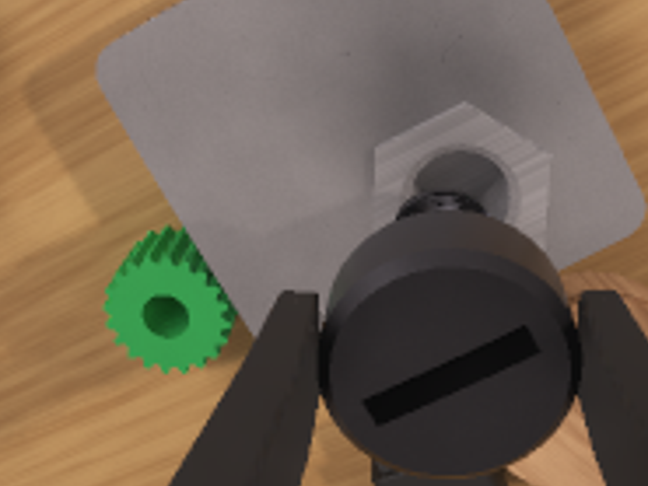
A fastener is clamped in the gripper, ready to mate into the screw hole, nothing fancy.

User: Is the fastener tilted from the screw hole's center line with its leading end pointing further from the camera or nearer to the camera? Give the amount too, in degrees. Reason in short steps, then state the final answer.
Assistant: Leading end at (442, 234)
50 mm back along its center line: (449, 354)
If it were straight, that would be at (448, 359)
The difference has a component of 4.5 px nearer to the camera
At about 5.91 px/mm, that's 4.5 / 5.91 = 0.8 mm
Its back end leans asin(0.8 / 50) = 1° that way, so its leading end points further from the camera
Final answer: 1° further
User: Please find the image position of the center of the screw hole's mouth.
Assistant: (460, 201)
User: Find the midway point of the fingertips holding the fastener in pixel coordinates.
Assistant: (449, 340)
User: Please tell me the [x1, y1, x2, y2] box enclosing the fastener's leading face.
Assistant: [396, 190, 489, 277]
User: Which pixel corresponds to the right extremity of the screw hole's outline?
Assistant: (511, 197)
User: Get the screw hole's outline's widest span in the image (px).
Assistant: 101
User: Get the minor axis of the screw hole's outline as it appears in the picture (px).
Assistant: 94
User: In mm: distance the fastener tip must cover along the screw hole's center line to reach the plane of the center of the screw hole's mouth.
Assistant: 12.2 mm
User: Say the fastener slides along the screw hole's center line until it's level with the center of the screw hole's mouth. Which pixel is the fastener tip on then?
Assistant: (441, 212)
